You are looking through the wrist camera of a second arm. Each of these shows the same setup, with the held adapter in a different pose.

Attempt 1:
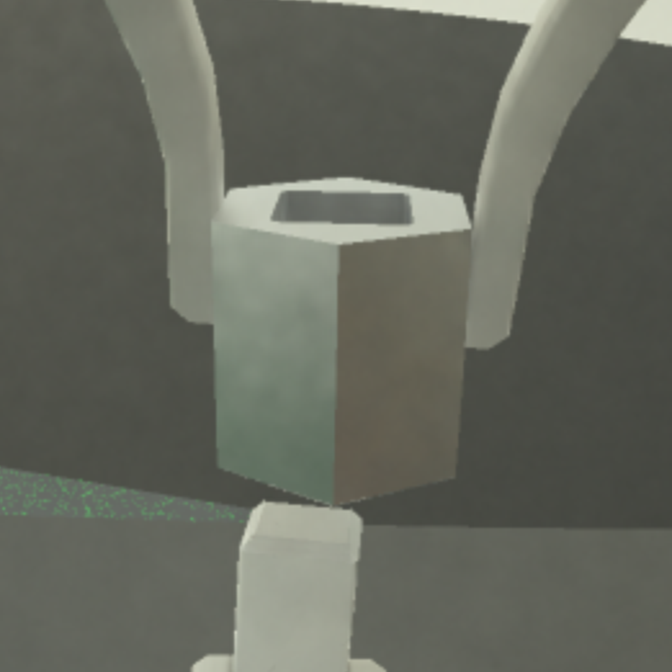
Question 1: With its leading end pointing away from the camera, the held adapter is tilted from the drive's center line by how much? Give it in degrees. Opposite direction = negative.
8
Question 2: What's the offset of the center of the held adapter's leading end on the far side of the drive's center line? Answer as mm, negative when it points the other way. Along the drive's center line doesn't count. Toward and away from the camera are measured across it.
-3
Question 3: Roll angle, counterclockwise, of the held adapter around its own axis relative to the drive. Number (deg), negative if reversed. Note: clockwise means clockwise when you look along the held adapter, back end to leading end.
1
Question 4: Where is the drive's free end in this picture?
(304, 521)

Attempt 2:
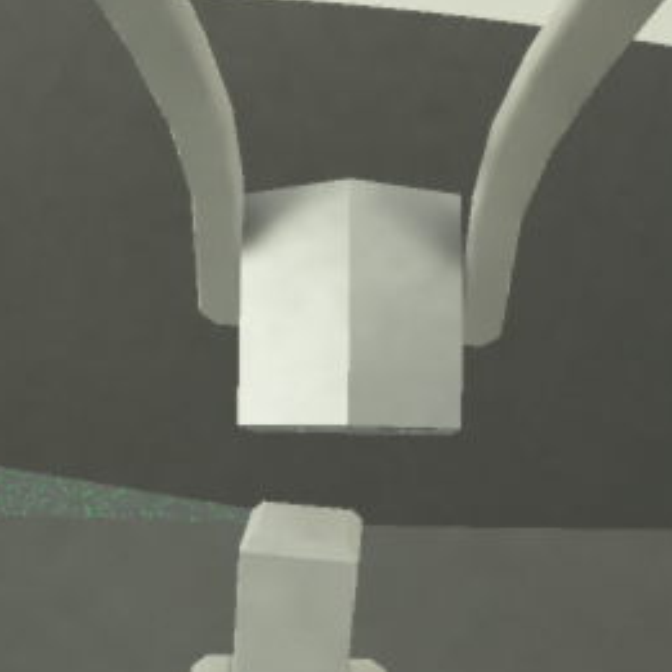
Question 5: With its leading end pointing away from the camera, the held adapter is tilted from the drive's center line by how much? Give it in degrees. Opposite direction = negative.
-19
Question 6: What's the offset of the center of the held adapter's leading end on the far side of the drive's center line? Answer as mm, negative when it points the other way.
5
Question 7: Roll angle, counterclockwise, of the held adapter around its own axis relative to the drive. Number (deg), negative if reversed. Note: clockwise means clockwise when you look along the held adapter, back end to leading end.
0
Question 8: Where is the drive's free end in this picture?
(304, 521)

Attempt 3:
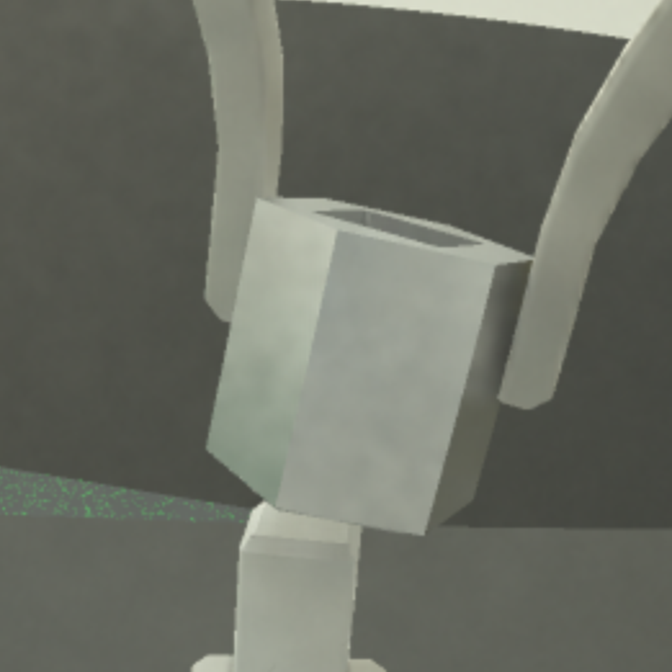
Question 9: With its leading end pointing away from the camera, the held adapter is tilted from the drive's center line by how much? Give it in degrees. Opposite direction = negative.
0
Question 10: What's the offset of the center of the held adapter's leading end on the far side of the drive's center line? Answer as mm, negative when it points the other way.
-10
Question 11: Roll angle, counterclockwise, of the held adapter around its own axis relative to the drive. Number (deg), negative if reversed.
-23
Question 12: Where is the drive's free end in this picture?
(304, 521)

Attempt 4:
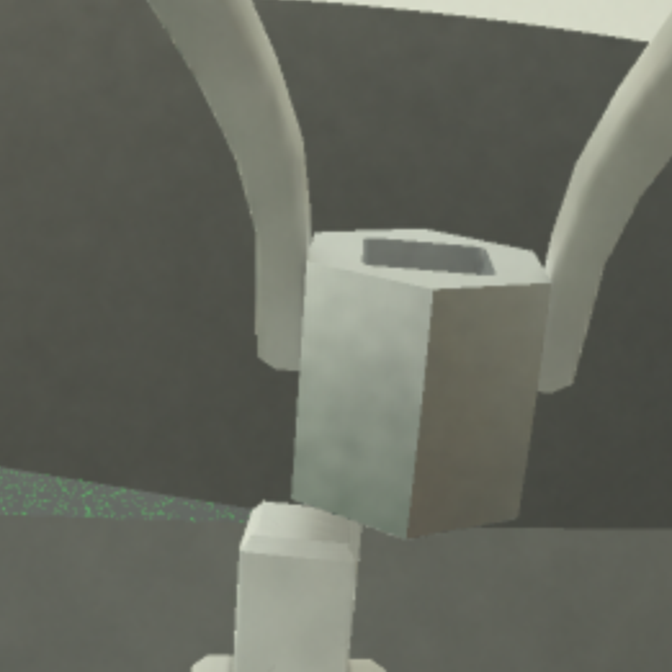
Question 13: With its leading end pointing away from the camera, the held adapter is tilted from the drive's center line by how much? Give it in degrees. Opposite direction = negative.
4
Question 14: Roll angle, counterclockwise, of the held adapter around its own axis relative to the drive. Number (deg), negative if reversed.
1
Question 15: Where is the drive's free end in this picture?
(304, 521)
